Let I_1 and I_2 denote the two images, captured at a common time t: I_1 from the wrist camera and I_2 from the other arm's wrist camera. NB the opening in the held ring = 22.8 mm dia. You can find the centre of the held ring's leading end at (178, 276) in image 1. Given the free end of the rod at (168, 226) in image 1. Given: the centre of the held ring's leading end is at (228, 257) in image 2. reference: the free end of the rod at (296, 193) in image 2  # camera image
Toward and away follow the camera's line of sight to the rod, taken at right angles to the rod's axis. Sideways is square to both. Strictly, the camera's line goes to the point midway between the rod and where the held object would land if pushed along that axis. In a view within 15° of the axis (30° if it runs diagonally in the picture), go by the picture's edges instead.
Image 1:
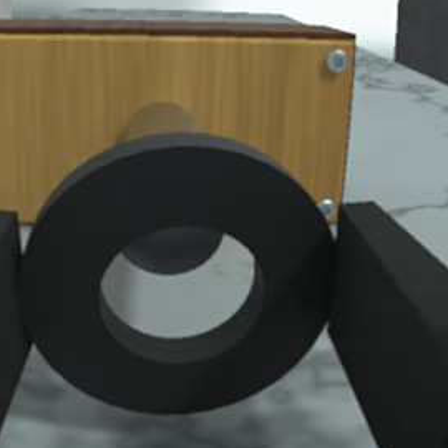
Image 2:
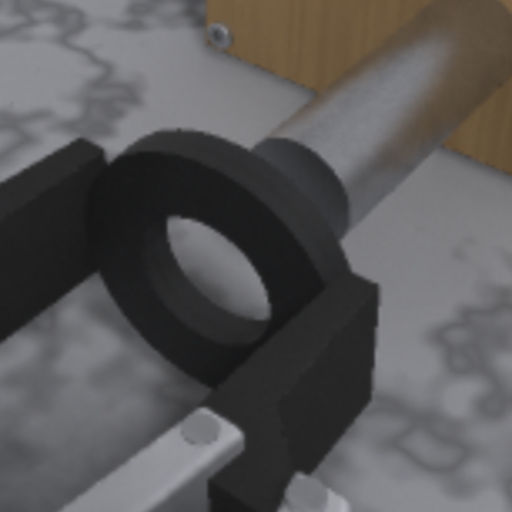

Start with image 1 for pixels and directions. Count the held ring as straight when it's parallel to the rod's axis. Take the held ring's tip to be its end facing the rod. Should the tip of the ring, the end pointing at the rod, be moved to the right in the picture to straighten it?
Yes

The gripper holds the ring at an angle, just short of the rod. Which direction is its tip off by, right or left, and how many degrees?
Left, 3.1 degrees

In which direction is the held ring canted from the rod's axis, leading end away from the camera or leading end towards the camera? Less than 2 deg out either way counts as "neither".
neither

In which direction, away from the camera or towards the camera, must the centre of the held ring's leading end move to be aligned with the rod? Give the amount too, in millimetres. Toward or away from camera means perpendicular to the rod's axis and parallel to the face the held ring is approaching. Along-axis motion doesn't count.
0 mm

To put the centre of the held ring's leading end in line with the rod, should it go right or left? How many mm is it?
left, 1 mm
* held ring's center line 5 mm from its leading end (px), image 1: (181, 294)
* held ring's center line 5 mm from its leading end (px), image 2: (210, 276)
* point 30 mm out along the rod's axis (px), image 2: (179, 297)
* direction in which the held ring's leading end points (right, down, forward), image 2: [0.57, -0.53, 0.62]
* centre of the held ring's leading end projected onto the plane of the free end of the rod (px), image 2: (301, 193)
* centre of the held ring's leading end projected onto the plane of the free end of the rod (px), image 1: (173, 223)
